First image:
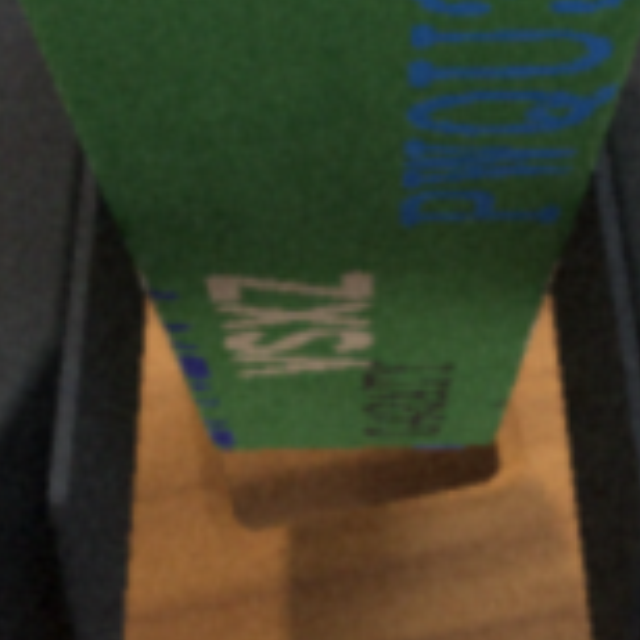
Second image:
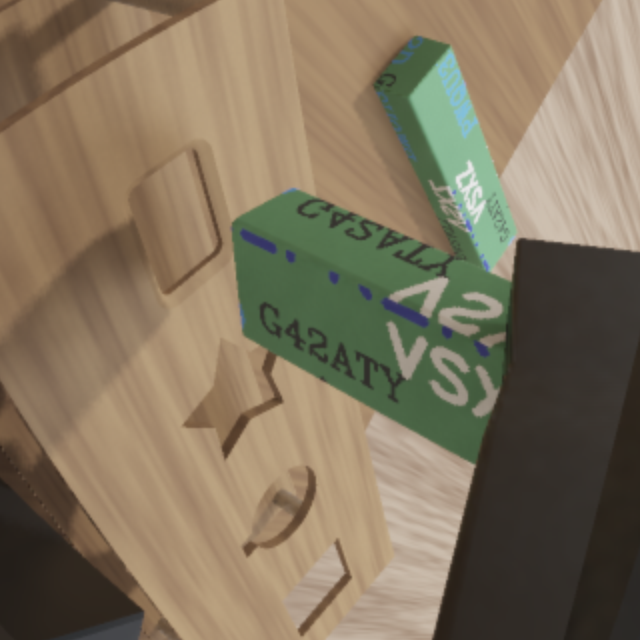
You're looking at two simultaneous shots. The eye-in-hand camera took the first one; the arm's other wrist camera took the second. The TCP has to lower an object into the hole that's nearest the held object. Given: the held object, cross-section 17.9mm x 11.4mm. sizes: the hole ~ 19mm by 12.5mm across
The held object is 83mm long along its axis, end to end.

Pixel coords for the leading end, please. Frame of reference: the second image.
[267, 262]
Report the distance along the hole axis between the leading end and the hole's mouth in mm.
16 mm
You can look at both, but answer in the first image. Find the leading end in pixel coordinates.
[351, 357]
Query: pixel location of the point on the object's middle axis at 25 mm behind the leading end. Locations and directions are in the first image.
[348, 263]
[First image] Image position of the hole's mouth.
[353, 416]
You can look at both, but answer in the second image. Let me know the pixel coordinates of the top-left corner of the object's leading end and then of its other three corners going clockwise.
[228, 220], [295, 184], [300, 299], [241, 339]
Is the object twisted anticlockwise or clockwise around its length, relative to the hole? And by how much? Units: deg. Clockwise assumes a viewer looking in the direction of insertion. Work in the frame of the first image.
11 degrees clockwise
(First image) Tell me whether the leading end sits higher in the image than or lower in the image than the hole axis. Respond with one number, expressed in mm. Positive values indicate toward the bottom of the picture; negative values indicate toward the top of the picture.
-1
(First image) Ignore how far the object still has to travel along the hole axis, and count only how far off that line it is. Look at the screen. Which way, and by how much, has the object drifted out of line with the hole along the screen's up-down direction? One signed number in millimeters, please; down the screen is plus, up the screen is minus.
-1 mm
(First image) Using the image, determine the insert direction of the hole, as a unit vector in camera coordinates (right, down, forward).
[0.03, 0.30, 0.95]
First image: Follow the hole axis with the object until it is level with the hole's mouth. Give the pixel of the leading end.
[352, 401]
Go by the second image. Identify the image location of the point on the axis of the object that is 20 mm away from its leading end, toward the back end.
[386, 321]
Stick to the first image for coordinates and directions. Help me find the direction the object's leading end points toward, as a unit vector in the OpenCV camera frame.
[0.03, 0.31, 0.95]
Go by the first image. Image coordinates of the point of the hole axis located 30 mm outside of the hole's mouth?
[351, 329]
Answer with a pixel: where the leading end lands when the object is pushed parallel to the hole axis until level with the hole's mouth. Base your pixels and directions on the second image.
[188, 222]
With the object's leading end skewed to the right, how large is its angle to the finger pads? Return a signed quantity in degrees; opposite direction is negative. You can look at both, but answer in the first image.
0
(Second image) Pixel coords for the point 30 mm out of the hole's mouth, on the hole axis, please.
[340, 306]
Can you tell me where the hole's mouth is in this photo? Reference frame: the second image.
[183, 226]
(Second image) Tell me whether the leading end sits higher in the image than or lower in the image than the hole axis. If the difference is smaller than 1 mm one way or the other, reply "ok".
ok
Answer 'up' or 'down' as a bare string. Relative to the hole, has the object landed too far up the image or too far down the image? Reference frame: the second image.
up
